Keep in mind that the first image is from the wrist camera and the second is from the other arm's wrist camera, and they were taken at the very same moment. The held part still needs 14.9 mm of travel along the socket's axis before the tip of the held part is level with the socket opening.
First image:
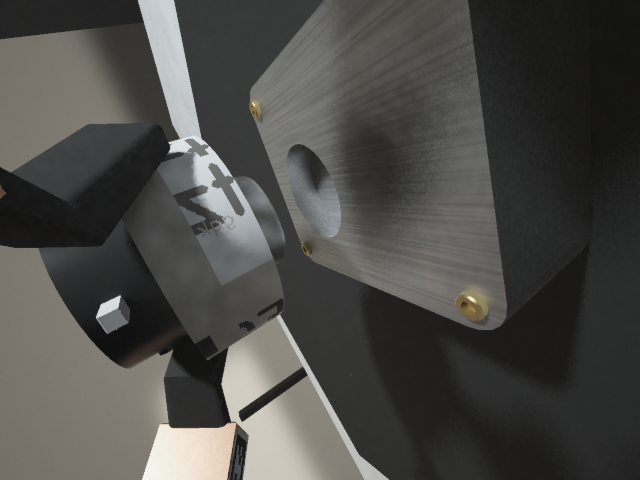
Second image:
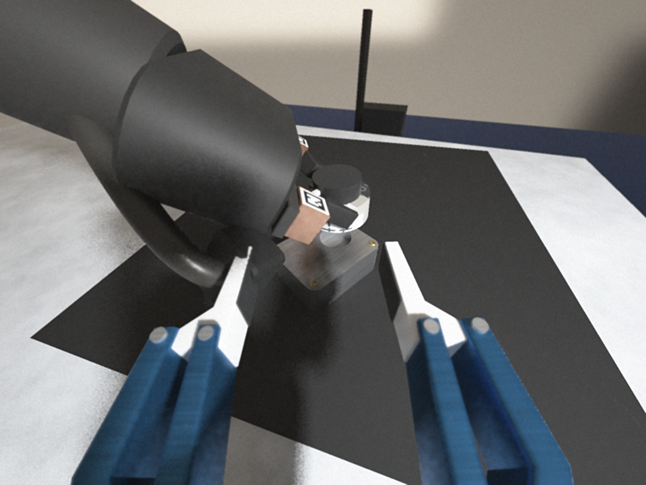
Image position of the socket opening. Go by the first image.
(311,193)
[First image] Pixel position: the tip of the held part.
(261,219)
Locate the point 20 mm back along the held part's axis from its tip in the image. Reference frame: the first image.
(188,252)
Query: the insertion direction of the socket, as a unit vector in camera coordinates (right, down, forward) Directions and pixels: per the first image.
[0.82, -0.42, 0.39]
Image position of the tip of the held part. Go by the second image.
(337,220)
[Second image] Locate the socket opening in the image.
(335,237)
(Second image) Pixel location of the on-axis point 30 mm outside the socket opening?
(336,207)
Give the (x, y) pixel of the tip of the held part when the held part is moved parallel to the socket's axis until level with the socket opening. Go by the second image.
(336,234)
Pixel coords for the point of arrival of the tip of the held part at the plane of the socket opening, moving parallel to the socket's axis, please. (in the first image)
(308,199)
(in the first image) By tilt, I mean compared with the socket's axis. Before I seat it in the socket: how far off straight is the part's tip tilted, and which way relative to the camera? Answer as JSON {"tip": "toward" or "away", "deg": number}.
{"tip": "away", "deg": 3}
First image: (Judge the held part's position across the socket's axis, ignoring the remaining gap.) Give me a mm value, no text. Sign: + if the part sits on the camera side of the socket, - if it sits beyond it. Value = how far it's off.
-3.5
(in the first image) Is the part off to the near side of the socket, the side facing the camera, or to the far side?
far
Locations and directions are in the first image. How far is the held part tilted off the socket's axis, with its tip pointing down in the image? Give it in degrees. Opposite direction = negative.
-1
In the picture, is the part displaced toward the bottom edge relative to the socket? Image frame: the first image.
Yes
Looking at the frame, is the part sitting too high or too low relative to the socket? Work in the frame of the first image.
Too low
